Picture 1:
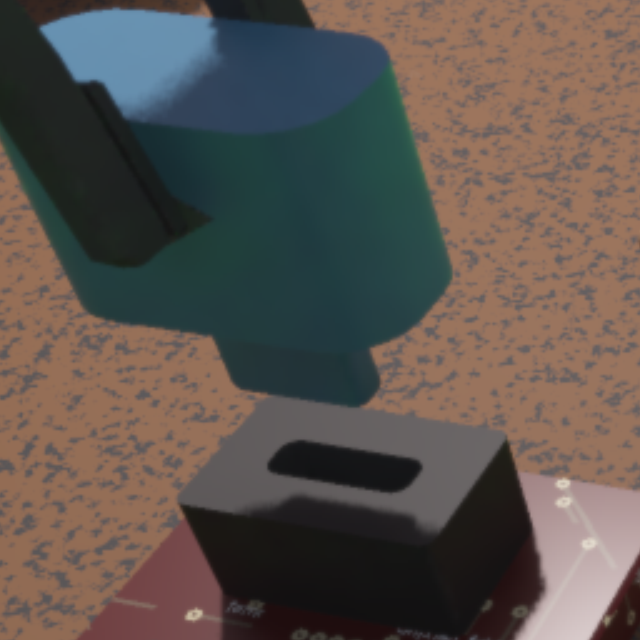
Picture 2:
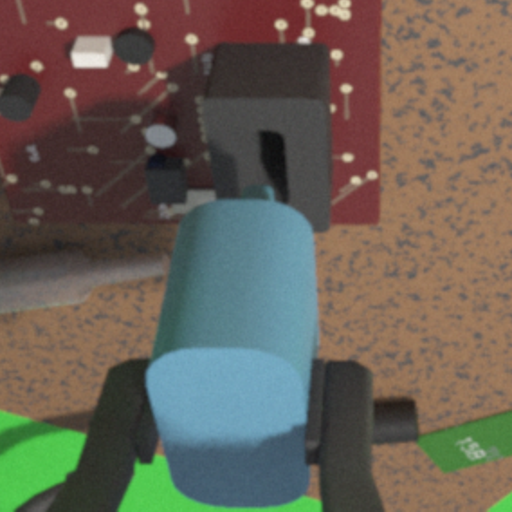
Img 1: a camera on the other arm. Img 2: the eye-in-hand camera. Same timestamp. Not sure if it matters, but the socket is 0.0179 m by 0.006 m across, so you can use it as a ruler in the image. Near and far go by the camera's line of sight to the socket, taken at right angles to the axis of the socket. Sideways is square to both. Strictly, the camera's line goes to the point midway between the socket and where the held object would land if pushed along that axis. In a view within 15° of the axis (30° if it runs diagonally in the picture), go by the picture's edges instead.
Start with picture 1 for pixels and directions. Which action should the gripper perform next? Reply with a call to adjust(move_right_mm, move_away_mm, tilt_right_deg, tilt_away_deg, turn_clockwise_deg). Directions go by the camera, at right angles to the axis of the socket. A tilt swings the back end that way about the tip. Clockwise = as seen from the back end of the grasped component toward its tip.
adjust(0.5, -0.1, 0, 0, 0)
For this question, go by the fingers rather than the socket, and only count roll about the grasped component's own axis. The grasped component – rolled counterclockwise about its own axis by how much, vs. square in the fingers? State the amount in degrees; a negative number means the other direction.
0
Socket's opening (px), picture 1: x=344, y=466
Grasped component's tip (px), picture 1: x=308, y=385
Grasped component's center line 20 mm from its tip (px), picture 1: x=245, y=226
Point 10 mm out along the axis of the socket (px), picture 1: x=317, y=396
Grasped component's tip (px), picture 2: x=261, y=220
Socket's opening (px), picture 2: x=269, y=169
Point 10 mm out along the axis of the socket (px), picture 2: x=263, y=214
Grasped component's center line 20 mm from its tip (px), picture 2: x=247, y=325
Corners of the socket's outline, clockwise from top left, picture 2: x=247, y=130, x=284, y=130, x=290, y=206, x=255, y=206
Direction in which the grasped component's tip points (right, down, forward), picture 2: [0.00, -0.63, 0.77]
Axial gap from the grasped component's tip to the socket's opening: 11.6 mm
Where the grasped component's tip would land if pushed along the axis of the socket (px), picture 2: x=268, y=168
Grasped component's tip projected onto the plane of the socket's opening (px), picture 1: x=339, y=466
